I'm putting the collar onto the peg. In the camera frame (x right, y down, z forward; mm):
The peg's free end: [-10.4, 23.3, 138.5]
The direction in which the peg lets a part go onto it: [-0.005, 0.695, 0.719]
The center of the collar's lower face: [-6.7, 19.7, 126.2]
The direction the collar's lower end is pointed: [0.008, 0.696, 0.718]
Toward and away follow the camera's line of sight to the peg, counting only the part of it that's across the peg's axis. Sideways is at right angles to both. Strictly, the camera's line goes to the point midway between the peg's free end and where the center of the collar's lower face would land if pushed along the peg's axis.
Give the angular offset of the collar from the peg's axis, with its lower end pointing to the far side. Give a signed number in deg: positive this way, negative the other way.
-0.1
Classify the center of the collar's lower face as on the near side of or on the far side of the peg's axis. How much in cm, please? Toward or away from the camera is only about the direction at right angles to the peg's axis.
Near side, 0.6 cm
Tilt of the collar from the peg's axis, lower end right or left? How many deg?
Right, 0.7 degrees
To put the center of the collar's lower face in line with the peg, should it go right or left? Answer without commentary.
Left
